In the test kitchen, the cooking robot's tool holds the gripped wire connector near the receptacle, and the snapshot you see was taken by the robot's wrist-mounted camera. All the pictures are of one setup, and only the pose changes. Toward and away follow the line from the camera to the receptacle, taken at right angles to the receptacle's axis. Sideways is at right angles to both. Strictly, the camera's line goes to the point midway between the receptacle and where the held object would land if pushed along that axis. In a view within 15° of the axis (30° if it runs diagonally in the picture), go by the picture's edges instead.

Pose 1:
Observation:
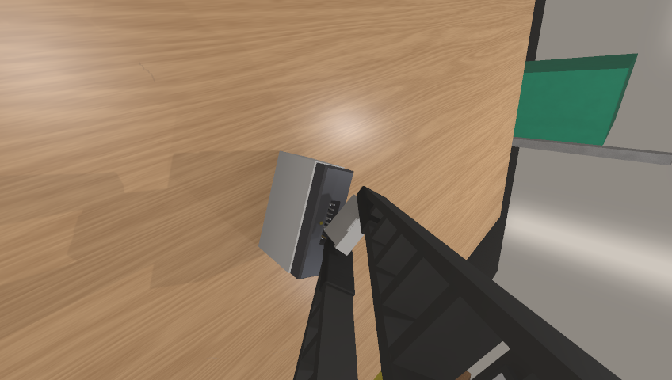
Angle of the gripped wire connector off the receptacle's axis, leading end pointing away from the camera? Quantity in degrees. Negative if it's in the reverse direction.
17

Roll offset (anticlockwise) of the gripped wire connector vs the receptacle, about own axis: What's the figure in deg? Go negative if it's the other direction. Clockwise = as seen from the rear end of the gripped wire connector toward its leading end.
-25

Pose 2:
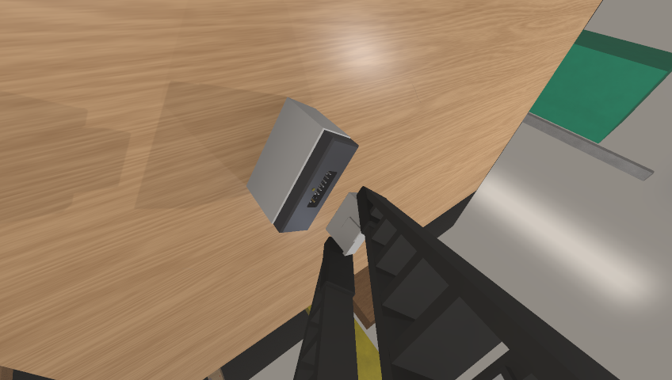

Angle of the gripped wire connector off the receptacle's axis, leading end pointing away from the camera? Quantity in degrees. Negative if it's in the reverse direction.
0

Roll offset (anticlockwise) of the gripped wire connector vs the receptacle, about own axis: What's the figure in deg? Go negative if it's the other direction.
0

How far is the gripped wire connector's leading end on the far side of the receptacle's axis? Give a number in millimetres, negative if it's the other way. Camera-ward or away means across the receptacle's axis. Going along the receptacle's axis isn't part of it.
0.0

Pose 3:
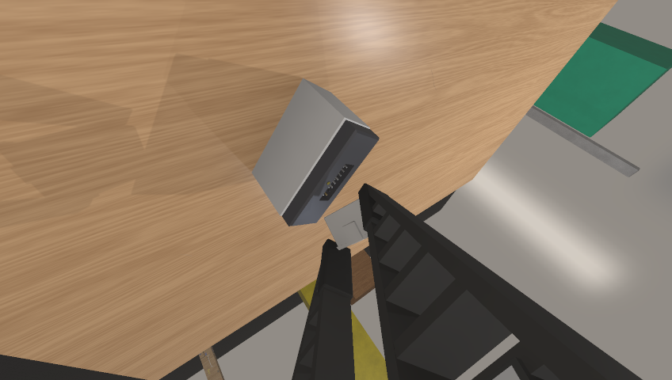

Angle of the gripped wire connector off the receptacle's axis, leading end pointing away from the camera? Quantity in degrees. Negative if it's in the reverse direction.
-21

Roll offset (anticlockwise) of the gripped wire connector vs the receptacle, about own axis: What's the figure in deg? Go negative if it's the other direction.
0

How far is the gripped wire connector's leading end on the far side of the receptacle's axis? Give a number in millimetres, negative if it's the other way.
1.9

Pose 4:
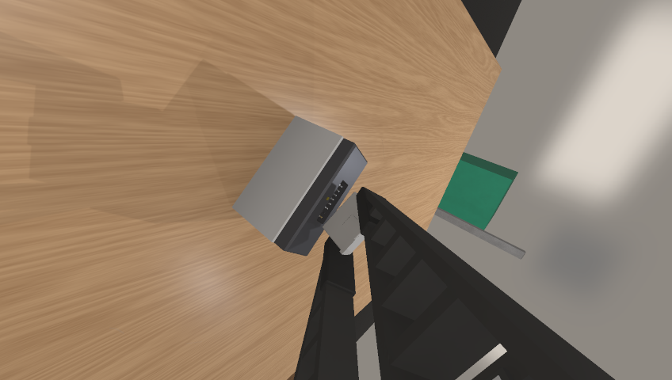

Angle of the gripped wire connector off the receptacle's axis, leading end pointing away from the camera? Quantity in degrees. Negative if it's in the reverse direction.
1

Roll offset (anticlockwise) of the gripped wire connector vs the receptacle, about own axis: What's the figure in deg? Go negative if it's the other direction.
4

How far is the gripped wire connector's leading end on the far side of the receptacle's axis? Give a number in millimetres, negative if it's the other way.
2.2

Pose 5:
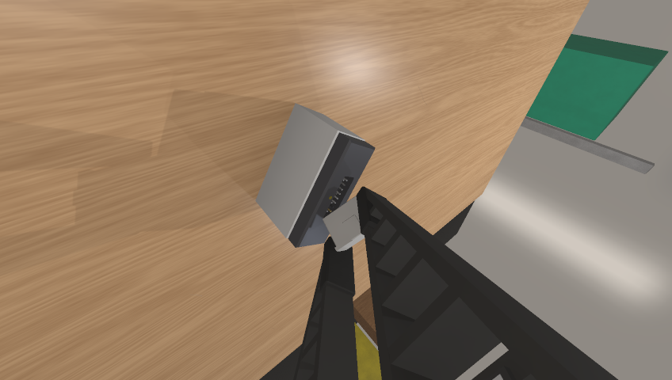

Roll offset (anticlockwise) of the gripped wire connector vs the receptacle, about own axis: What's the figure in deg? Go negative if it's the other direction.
-20

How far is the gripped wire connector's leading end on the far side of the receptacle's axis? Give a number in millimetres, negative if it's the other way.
3.1

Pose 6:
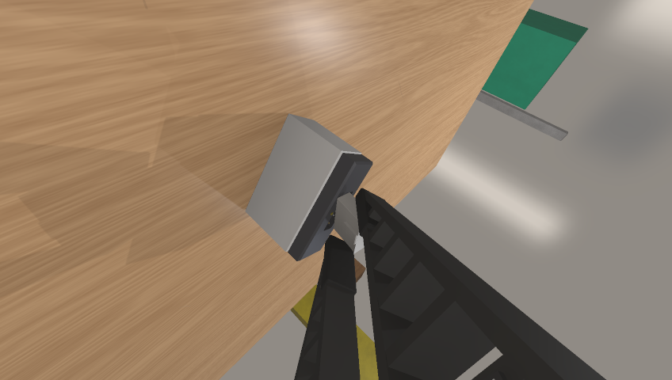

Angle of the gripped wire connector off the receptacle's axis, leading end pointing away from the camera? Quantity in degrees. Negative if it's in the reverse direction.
10

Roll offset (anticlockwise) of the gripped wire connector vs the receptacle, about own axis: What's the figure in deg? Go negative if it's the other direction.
32

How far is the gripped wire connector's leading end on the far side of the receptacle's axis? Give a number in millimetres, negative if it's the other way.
-2.3

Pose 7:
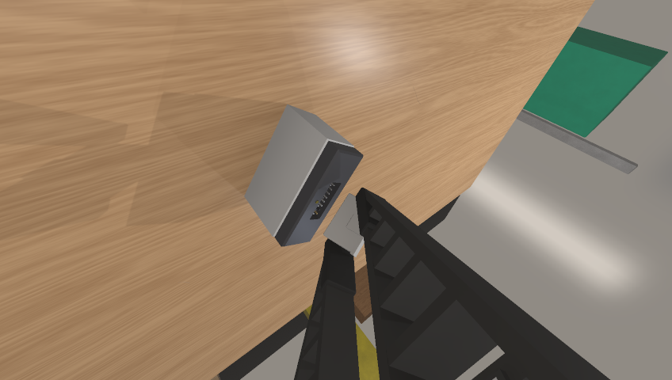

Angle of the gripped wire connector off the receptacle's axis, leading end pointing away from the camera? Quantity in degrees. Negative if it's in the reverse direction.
-7

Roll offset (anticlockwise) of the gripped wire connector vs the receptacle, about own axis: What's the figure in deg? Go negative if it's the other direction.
-30

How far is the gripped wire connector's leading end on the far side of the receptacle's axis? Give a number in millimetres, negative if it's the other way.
-0.1

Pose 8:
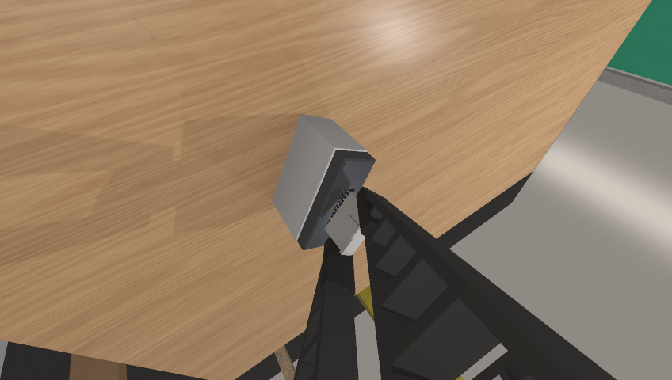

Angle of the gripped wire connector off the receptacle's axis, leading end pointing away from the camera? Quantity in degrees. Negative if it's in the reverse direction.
5

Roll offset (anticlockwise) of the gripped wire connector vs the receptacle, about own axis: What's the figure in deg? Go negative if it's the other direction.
-17

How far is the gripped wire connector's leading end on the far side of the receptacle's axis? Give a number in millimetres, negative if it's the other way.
-3.2
